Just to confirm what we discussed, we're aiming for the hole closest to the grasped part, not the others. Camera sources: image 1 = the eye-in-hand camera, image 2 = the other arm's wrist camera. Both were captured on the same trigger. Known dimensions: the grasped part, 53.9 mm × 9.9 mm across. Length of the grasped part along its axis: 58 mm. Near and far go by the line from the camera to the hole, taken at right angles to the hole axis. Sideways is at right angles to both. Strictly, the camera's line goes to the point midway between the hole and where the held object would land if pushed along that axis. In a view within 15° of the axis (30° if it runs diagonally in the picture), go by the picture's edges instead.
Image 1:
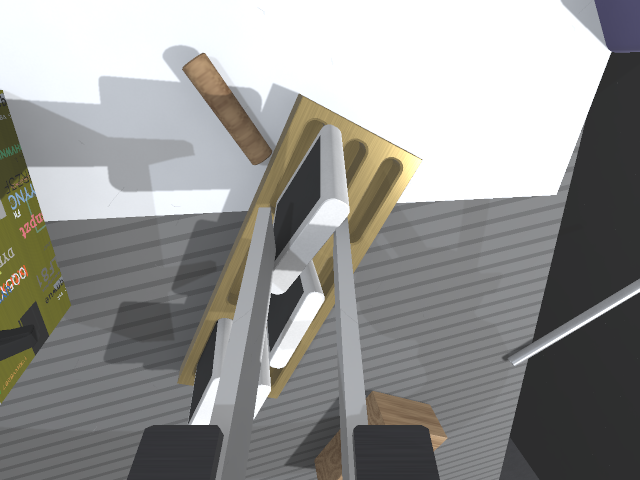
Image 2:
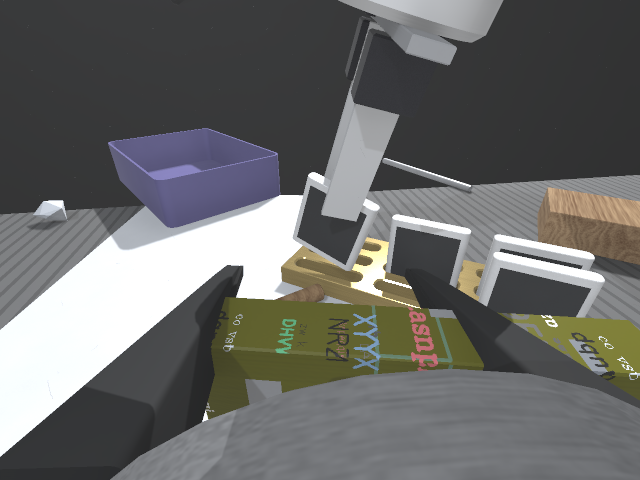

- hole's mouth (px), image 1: (297, 171)
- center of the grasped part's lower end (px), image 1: (306, 171)
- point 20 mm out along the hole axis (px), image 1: (303, 184)
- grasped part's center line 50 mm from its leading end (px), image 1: (302, 239)
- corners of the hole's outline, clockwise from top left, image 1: (310, 116), (331, 127), (287, 220), (266, 212)
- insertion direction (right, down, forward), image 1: [-0.19, -0.47, 0.86]
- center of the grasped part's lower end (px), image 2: (322, 252)
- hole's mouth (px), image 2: (327, 268)
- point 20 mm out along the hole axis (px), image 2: (327, 247)
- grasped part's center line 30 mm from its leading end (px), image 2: (332, 222)
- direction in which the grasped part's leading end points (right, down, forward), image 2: [-0.24, 0.73, 0.64]
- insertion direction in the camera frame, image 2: [0.00, 0.86, 0.50]
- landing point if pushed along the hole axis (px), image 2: (322, 267)
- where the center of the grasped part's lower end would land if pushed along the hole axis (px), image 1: (302, 163)

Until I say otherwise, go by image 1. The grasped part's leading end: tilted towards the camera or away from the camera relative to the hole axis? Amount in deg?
towards, 8°

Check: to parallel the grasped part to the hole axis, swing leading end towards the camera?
no

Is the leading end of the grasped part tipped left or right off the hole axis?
right

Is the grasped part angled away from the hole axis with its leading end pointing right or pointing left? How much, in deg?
right, 15°

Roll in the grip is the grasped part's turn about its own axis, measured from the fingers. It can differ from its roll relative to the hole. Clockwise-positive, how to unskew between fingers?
-31°

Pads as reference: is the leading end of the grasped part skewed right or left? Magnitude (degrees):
0°

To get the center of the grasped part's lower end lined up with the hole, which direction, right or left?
left

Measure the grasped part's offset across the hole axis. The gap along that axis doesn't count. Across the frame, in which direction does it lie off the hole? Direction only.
right

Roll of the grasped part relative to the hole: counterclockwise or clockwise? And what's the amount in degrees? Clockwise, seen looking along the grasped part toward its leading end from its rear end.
clockwise, 2°

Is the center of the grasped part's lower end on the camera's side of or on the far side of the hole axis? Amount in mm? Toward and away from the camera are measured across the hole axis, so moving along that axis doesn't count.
camera's side, 2.9 mm

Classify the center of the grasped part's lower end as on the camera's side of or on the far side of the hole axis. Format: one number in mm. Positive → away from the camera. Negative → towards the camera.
-2.9
